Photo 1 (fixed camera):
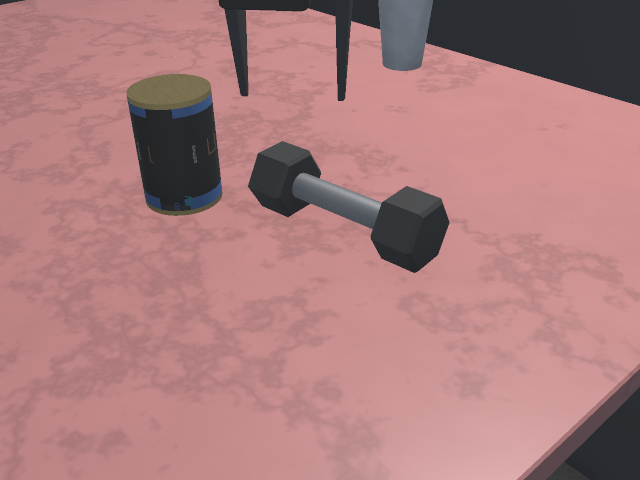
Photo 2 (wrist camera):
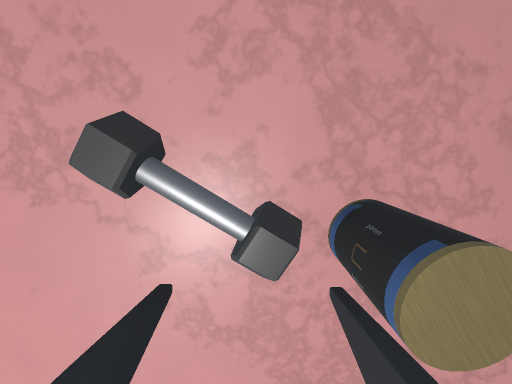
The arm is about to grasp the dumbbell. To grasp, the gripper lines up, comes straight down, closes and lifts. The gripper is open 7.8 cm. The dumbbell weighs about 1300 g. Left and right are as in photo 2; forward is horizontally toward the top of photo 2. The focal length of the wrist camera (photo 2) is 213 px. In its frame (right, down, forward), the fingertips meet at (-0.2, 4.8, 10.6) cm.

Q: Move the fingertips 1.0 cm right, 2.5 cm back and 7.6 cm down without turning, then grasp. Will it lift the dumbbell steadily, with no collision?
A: No.
